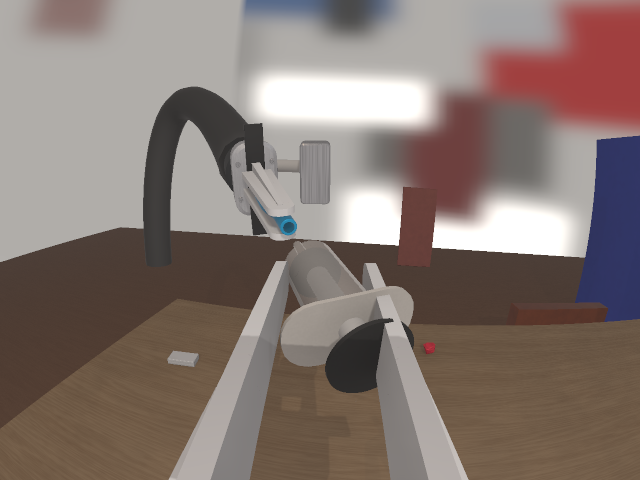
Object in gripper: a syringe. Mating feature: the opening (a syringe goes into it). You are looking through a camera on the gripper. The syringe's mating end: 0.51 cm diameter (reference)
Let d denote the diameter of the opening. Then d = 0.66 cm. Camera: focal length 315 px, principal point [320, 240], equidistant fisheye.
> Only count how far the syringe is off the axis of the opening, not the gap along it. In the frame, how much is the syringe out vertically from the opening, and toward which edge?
0.9 mm, toward the bottom edge
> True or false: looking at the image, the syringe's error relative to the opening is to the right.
False
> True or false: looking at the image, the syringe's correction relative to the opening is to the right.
True
